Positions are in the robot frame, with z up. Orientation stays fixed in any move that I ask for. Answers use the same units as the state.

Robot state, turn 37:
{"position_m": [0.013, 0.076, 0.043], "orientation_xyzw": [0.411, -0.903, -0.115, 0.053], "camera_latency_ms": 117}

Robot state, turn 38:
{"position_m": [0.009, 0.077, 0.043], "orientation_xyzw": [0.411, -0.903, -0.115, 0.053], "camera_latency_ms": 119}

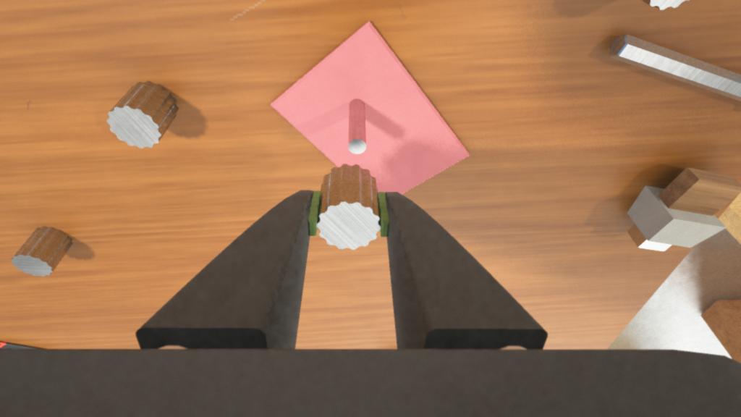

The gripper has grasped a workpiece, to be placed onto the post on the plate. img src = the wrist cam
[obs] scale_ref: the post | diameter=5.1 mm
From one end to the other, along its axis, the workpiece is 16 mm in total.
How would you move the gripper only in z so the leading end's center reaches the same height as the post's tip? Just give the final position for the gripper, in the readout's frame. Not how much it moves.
[0.009, 0.077, 0.029]
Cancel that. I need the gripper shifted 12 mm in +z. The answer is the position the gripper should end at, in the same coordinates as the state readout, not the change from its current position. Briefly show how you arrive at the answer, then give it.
Now at [0.009, 0.077, 0.043]
Move by [0.000, 0.000, 0.012]
x: 0.009 + 0.000 = 0.009
y: 0.077 + 0.000 = 0.077
z: 0.043 + 0.012 = 0.055
Answer: [0.009, 0.077, 0.055]
